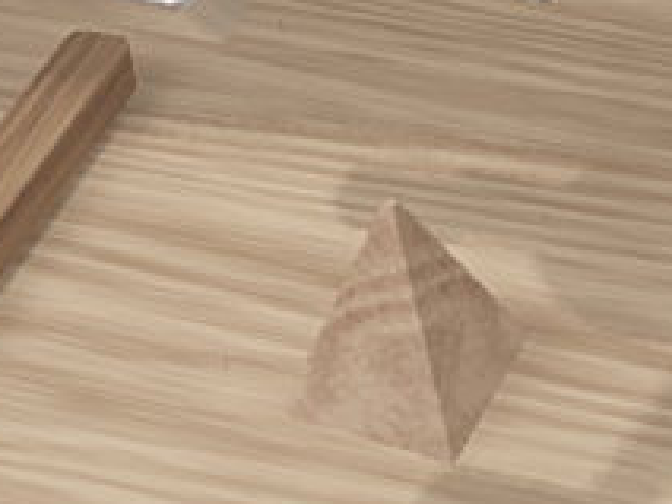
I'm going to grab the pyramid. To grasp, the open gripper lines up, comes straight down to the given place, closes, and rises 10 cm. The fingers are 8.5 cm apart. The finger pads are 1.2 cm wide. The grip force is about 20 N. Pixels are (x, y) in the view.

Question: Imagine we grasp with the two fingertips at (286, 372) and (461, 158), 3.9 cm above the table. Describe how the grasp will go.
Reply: It's held firmly, and lifts cleanly.
